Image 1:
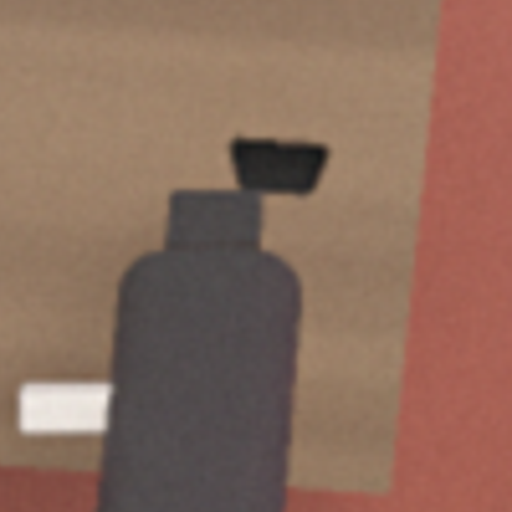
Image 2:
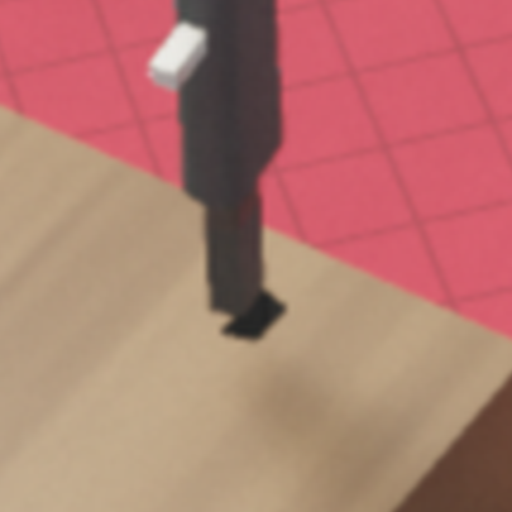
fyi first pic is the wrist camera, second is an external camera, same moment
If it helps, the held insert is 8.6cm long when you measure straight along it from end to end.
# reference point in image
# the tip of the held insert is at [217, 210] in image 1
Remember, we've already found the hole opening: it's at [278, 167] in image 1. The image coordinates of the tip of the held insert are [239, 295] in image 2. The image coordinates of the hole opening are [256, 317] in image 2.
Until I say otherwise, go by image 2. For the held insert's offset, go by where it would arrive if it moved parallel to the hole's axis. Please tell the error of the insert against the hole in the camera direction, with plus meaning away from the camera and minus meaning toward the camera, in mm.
-3 mm
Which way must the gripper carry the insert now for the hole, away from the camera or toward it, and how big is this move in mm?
Away from the camera, 3 mm.
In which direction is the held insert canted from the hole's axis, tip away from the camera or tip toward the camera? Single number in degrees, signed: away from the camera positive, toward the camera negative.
+2
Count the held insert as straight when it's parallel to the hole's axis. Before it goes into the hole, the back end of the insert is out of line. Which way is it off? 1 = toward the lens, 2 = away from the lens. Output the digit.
1
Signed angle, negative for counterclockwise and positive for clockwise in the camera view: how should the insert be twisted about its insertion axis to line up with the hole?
6°
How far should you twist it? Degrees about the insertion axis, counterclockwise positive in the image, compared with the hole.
-6
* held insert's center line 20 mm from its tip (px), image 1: [206, 338]
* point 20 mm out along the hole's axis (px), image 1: [285, 275]
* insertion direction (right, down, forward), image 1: [0.01, -0.33, 0.94]
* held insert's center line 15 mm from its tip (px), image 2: [232, 149]
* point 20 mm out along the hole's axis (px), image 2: [245, 118]
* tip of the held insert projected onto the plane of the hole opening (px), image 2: [242, 350]
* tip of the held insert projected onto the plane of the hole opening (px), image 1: [217, 180]
